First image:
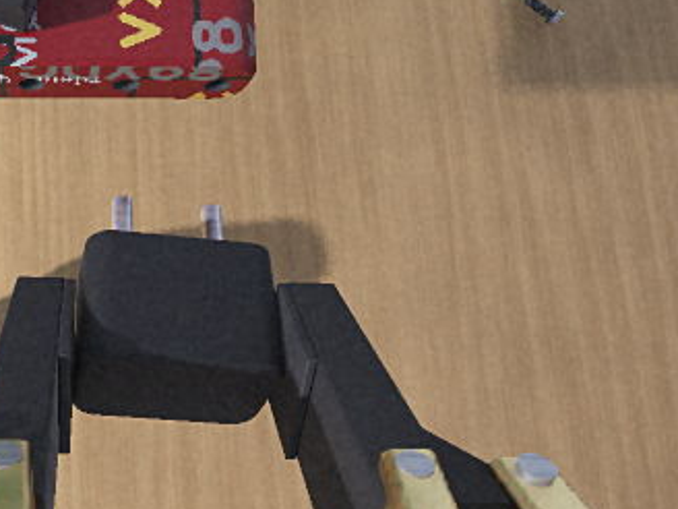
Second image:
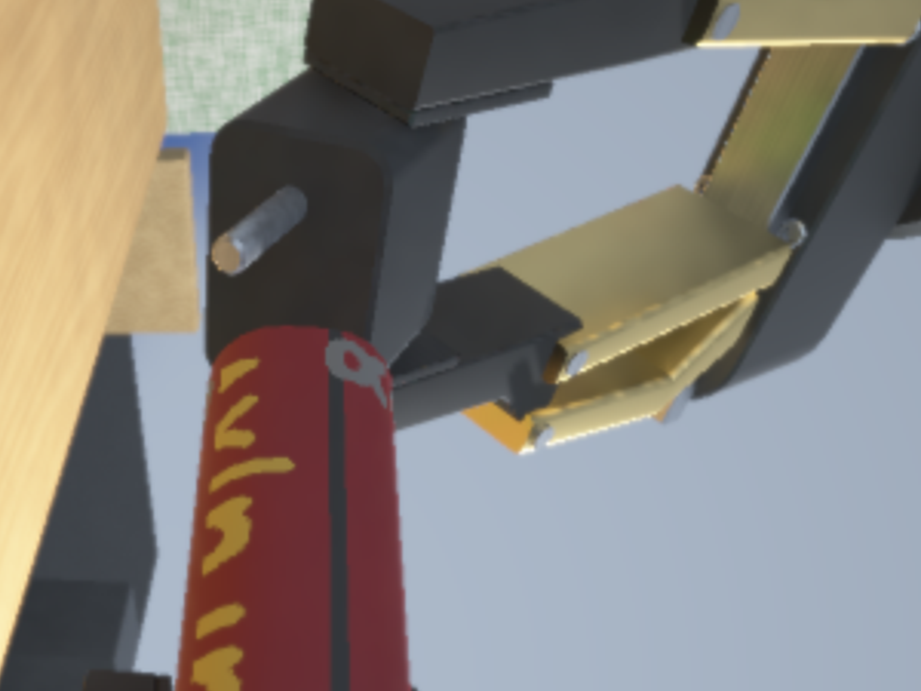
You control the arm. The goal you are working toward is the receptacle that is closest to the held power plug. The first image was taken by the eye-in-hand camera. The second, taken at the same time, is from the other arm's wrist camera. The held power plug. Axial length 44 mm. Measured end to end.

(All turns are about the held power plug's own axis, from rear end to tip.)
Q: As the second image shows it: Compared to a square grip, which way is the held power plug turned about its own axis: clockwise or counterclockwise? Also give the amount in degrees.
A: 7 deg counterclockwise
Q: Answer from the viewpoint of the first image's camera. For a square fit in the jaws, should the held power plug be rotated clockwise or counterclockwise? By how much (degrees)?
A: 7 deg counterclockwise
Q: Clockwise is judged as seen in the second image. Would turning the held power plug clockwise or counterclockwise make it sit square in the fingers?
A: Clockwise
